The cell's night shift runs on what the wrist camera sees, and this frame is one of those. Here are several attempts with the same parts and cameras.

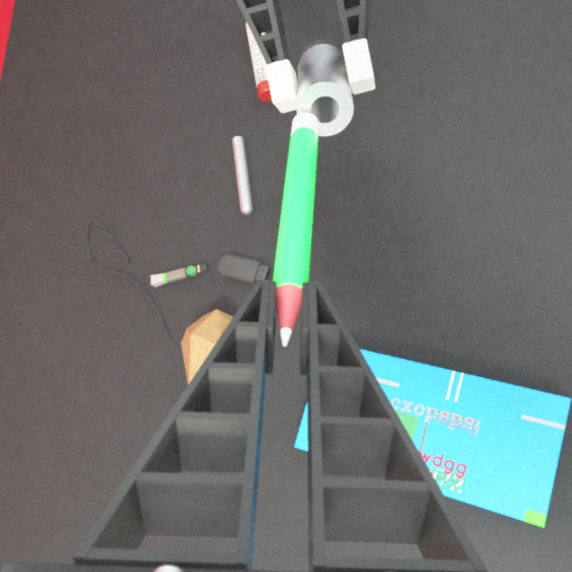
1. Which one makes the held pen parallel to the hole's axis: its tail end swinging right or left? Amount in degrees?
2.8° right
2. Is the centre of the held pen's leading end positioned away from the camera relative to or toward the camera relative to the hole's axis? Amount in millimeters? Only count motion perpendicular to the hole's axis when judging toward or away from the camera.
5.1 mm away
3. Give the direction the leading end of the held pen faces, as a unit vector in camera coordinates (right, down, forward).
[0.07, -0.72, 0.69]

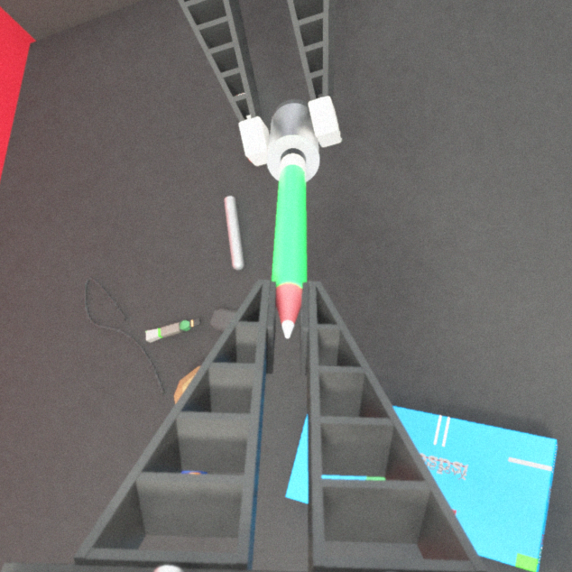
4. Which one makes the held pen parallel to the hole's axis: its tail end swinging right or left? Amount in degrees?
0.0°
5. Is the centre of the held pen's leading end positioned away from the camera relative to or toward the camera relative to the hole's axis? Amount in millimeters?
0.0 mm
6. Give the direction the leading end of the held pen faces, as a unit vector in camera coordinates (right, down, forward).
[0.02, -0.58, 0.82]

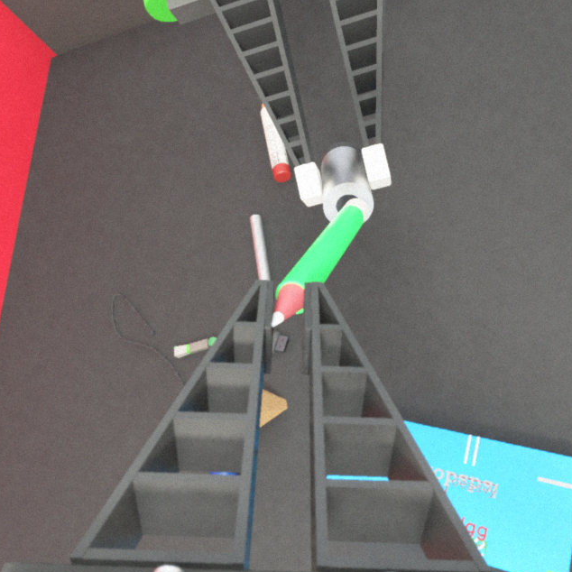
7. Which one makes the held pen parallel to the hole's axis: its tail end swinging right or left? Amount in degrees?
13.5° right
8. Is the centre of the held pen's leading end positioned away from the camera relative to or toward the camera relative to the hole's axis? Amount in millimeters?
3.2 mm toward
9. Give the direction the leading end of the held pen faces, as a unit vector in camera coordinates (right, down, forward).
[0.29, -0.39, 0.87]
